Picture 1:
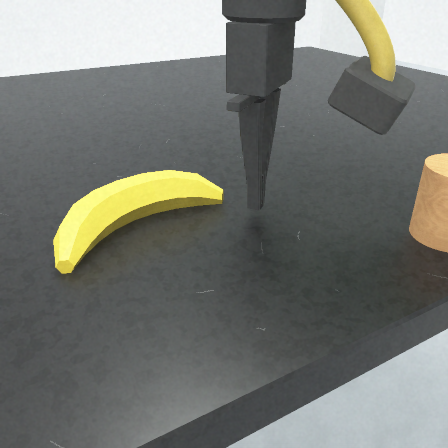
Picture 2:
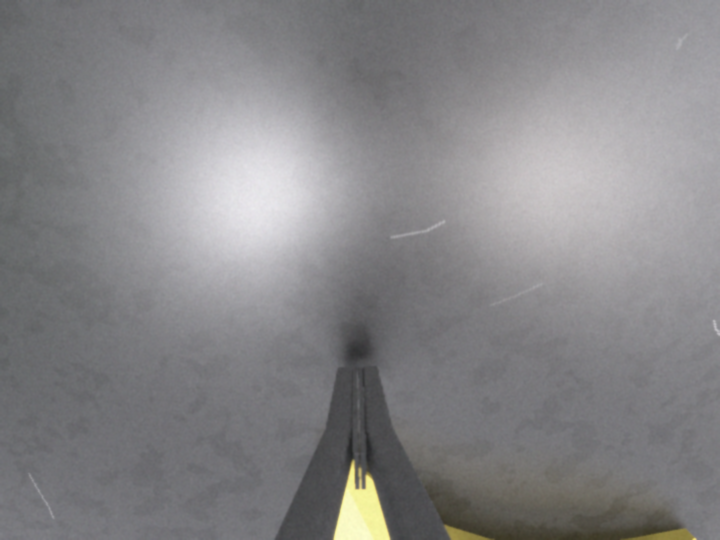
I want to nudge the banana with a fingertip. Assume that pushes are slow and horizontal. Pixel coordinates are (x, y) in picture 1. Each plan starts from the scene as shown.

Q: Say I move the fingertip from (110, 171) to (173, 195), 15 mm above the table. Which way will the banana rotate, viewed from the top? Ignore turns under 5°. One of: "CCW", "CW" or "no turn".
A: CW

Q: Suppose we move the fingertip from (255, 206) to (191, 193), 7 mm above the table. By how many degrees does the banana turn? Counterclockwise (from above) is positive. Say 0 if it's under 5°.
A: 16

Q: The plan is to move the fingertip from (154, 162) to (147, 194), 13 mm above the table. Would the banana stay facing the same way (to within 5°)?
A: No.
